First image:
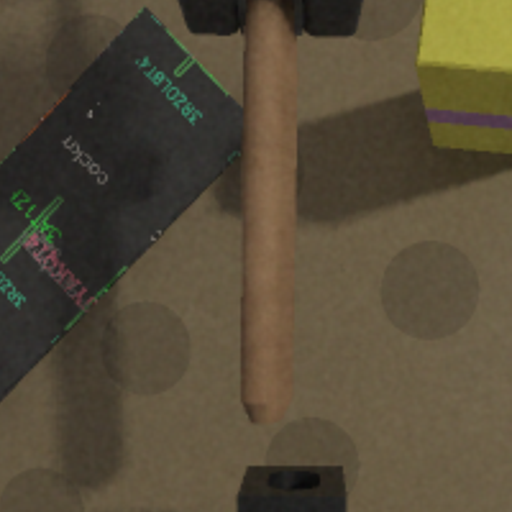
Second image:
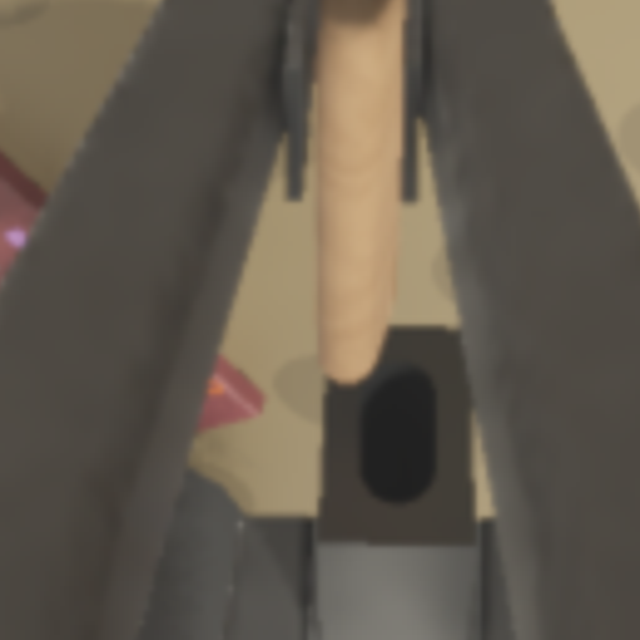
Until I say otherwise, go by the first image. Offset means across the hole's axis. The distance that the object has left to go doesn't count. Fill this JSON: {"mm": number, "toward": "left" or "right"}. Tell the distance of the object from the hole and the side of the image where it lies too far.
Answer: {"mm": 4.8, "toward": "left"}
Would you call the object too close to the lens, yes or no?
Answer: No
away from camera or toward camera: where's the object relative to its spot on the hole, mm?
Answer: away from camera, 6.4 mm
